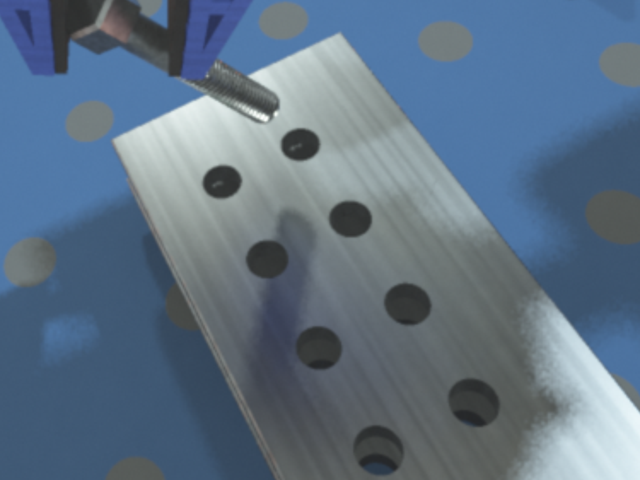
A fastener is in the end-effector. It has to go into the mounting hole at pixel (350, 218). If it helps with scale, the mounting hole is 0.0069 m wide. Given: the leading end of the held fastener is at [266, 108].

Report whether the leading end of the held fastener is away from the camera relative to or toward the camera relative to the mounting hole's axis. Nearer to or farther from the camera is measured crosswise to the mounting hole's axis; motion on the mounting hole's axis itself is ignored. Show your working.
Leading end at [266, 108], mounting hole at [350, 218]
Gap along the axis ≈ 12.5 mm
Pushed straight in, it lands at [272, 148]
Its miss has a component of 76.1 px away from the camera
Scale that way ≈ 5.1 px/mm
Offset = 76.1 / 5.1 = 14.9 mm
Answer: Away
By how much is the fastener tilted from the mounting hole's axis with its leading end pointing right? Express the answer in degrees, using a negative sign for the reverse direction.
31
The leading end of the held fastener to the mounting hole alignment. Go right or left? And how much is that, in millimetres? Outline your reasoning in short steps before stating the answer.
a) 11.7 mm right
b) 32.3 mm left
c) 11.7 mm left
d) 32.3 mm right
Leading end at [266, 108], mounting hole at [350, 218]
Gap along the axis ≈ 12.5 mm
Pushed straight in, it lands at [272, 148]
Its miss has a component of 70.1 px left
Scale that way ≈ 5.99 px/mm
Offset = 70.1 / 5.99 = 11.7 mm
Answer: a
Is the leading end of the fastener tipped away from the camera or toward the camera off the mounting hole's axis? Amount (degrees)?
Away, 8°
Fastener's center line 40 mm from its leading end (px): [97, 11]
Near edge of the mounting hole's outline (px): [352, 237]
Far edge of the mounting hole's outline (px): [347, 200]
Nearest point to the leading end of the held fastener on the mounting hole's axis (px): [348, 179]
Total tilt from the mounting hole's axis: 32°
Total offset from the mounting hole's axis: 19.0 mm
